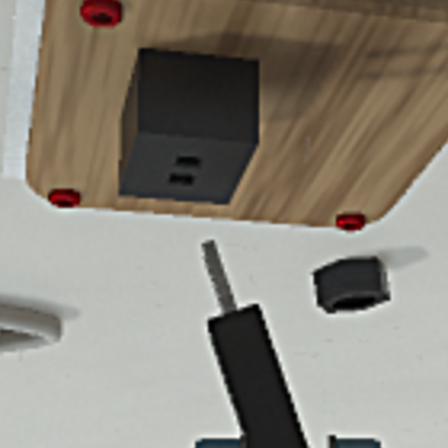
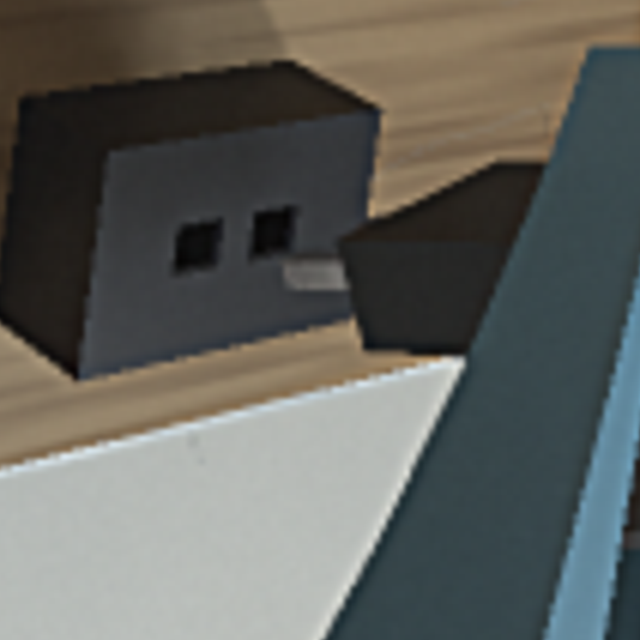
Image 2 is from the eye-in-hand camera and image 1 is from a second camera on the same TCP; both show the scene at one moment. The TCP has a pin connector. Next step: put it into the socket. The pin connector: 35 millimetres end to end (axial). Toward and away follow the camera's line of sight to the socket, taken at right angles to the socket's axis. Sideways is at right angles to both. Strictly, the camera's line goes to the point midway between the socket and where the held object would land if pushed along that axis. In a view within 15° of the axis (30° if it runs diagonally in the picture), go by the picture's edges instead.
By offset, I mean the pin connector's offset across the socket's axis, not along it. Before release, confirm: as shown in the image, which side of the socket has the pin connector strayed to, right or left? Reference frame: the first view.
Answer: Right
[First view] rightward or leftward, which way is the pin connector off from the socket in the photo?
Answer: rightward
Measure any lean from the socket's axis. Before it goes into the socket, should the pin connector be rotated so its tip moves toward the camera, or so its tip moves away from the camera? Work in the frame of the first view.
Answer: It should be rotated so its tip moves away from the camera.
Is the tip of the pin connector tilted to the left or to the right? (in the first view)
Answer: The tip is tilted to the left.
